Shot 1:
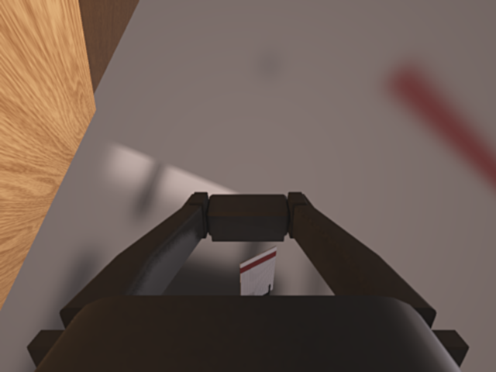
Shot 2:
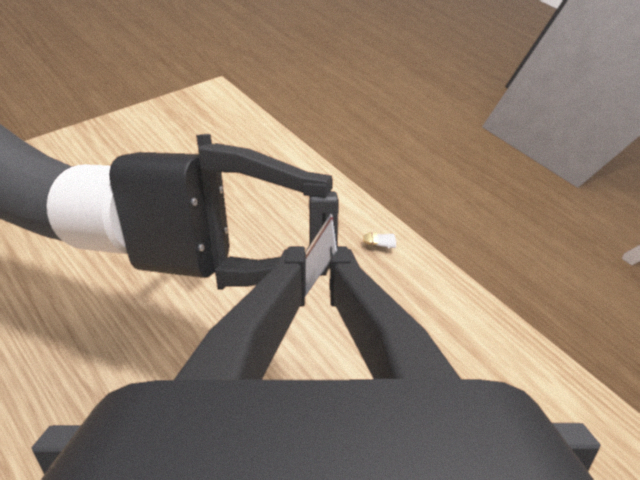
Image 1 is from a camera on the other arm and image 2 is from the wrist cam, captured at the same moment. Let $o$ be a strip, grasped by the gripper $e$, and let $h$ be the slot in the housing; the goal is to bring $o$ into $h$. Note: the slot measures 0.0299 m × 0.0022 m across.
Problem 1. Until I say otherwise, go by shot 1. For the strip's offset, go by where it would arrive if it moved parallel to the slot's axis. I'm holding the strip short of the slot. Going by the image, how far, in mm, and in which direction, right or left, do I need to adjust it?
7.4 mm, left

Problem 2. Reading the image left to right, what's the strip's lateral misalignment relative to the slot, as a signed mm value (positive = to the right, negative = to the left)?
+7.4 mm

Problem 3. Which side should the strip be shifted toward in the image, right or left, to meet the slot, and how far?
Left, 7.4 mm

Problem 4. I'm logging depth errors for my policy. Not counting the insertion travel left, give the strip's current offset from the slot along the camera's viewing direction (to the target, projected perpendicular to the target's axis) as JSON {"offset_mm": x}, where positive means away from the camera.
{"offset_mm": -3.2}
